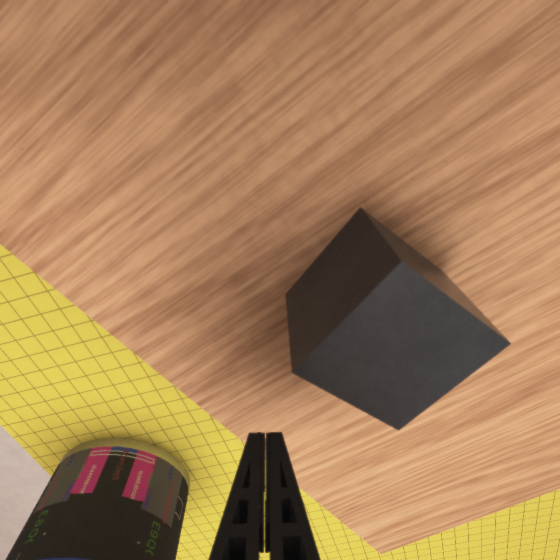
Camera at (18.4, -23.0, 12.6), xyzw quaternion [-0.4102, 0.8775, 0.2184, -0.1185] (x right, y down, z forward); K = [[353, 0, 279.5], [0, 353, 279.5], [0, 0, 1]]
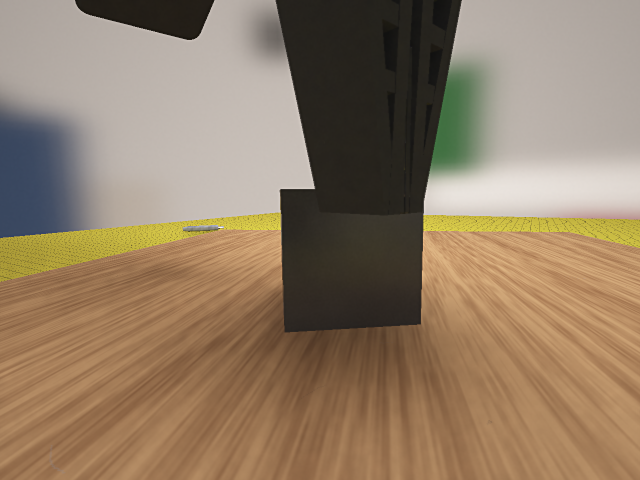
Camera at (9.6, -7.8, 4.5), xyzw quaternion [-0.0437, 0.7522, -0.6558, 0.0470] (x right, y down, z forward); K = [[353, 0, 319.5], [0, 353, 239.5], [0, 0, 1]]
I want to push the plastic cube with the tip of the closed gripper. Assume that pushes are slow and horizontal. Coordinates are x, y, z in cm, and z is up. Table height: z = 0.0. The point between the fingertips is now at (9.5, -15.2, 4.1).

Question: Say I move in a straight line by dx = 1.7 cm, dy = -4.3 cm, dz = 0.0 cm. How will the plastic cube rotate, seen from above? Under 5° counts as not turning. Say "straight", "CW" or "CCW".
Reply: CW

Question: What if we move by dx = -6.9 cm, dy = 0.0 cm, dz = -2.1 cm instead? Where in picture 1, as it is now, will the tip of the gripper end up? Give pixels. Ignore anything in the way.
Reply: (355, 477)

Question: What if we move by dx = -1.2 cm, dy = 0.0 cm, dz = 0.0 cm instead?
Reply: (285, 462)

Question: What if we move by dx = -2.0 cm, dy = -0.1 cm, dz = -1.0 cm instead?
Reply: (298, 449)

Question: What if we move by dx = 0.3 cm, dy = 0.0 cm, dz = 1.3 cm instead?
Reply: (258, 476)

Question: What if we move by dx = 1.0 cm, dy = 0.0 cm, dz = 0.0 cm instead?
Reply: (248, 435)

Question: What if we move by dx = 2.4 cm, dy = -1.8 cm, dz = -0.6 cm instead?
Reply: (258, 375)

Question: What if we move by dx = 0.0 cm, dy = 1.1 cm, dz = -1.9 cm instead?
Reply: (247, 418)

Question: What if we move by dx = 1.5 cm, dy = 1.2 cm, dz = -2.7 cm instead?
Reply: (222, 387)
